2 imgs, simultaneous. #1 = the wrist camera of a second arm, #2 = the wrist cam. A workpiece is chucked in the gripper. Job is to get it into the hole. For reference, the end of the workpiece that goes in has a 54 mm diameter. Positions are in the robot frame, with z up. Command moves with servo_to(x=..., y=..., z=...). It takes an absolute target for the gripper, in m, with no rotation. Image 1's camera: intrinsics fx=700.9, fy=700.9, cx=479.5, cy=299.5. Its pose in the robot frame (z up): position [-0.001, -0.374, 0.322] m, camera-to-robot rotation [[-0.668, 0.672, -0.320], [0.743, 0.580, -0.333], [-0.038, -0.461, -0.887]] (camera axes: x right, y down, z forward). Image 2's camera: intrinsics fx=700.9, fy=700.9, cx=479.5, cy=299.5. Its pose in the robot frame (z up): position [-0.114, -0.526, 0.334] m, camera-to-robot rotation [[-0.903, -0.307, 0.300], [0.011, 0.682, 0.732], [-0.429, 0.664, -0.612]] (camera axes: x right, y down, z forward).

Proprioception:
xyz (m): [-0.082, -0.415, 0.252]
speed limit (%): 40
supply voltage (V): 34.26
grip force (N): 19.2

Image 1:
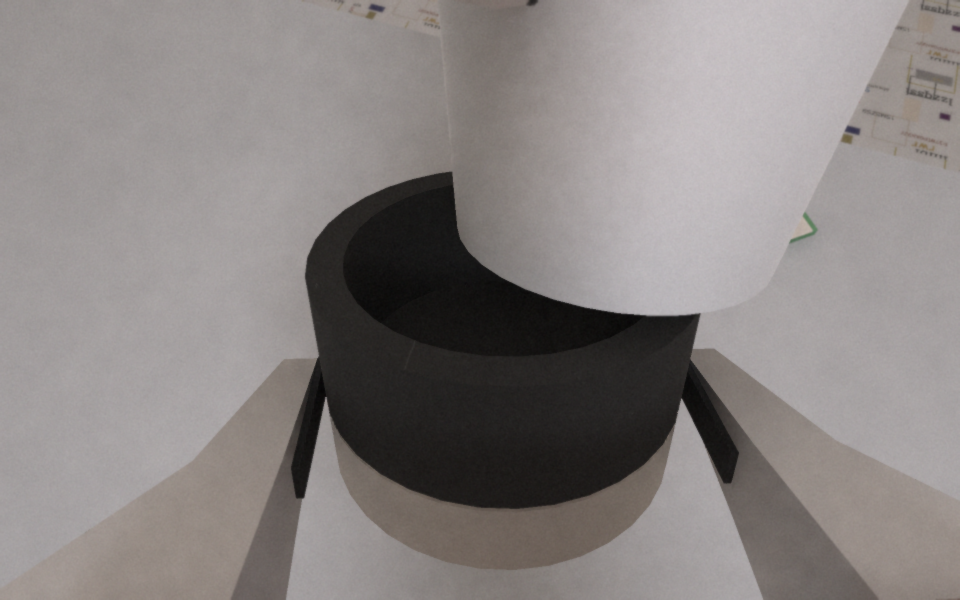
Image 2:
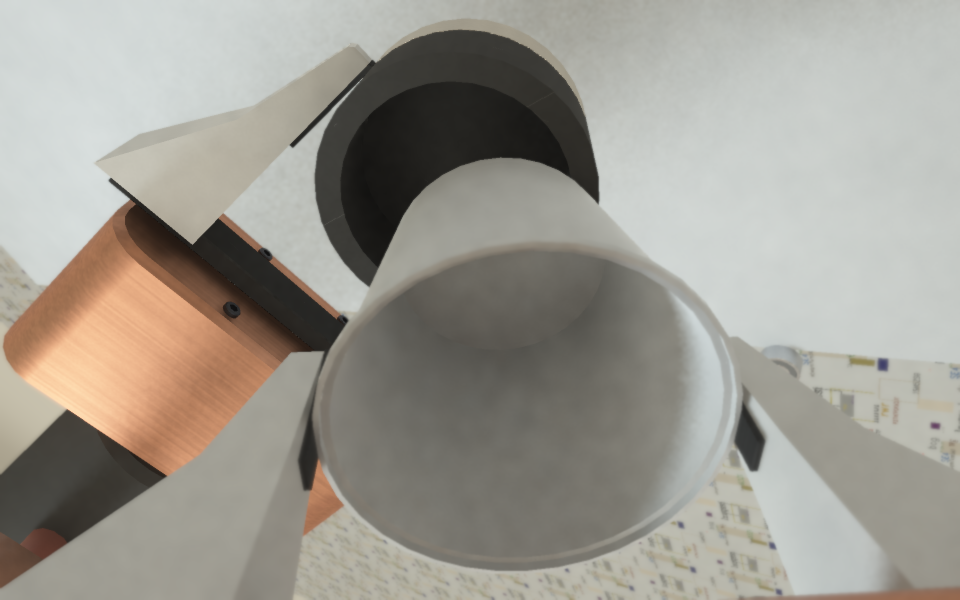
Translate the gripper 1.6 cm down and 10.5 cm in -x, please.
servo_to(x=-0.187, y=-0.415, z=0.236)
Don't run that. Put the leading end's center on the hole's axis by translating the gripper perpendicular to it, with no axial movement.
servo_to(x=-0.070, y=-0.429, z=0.253)
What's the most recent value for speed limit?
40%
